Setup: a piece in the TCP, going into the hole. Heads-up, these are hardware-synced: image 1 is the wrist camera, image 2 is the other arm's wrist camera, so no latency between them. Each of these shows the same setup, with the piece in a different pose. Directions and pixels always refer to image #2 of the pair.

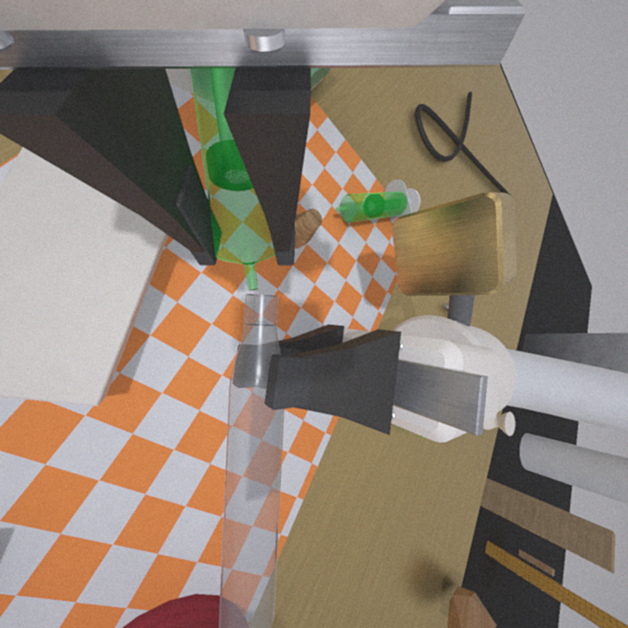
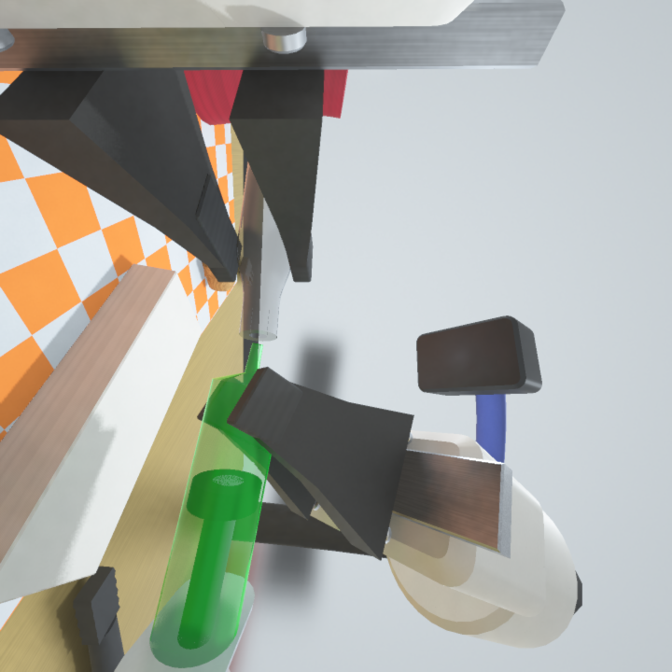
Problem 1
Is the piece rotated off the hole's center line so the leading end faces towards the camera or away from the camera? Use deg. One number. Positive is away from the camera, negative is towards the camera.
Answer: -9
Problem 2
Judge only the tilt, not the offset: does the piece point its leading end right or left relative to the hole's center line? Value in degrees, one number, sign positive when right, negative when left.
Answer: 6
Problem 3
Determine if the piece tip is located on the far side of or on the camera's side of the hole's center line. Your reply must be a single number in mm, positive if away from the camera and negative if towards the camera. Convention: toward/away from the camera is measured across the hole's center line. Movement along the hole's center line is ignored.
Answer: 3.0
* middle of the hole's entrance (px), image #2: (258, 336)
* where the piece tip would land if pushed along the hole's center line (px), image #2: (258, 338)
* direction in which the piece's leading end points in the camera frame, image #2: [0.15, -0.97, 0.19]

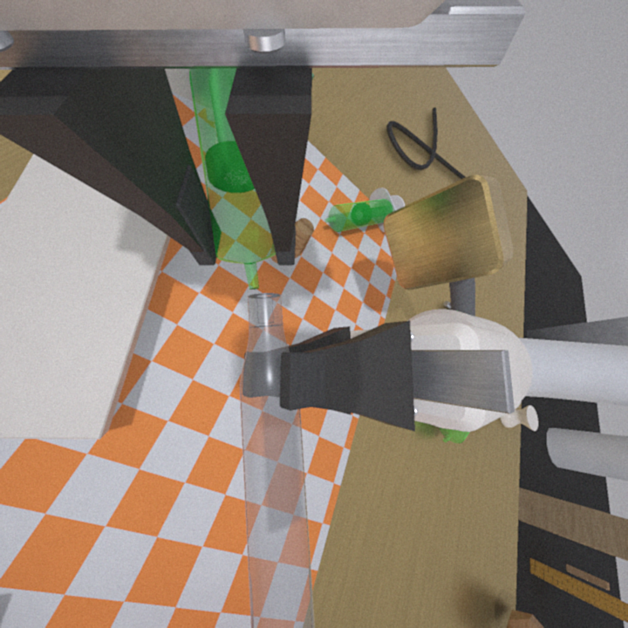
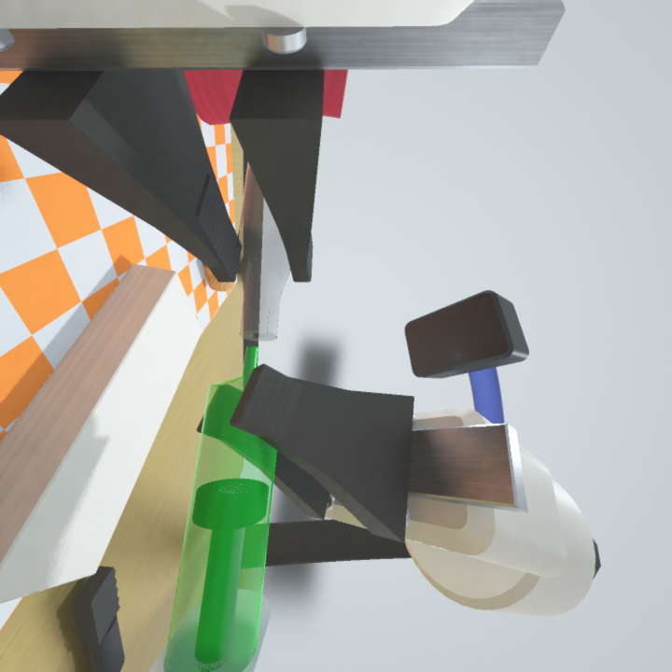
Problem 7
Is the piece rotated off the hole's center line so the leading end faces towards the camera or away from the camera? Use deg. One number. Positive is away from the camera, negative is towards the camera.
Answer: -6
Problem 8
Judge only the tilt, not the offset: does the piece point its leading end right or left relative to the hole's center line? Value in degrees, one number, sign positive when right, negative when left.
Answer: 2
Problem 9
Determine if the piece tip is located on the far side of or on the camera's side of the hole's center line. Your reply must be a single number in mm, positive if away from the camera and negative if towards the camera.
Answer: 2.9
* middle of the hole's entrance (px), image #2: (258, 336)
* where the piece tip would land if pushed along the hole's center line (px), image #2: (253, 338)
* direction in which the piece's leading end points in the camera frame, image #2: [0.06, -0.97, 0.23]
